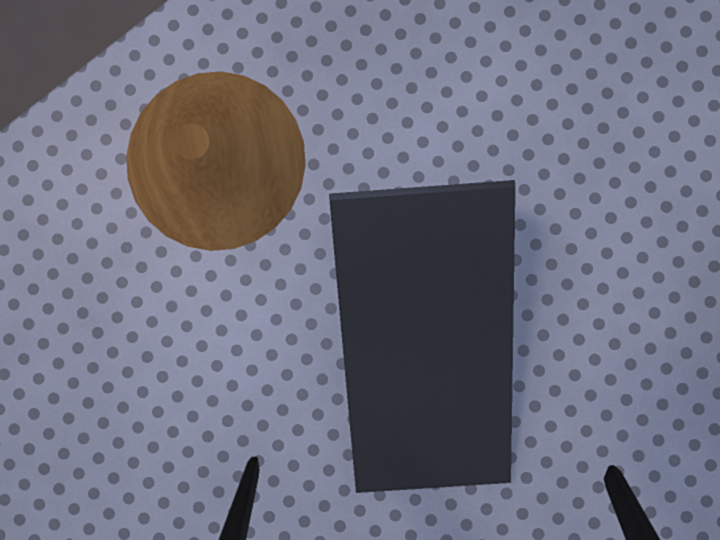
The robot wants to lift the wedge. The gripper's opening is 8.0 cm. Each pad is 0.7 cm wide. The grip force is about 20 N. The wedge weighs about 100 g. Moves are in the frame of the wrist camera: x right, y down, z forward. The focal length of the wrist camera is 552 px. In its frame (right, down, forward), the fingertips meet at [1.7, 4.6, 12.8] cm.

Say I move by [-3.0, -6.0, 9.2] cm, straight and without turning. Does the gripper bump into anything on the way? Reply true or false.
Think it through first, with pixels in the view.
Path of the gripper's tip: [431, 468] to [324, 233]
Height above the table: 7.2 cm to -1.8 cm
After 5.9 cm, a finger hits the wedge at [489, 324].
Answer: true
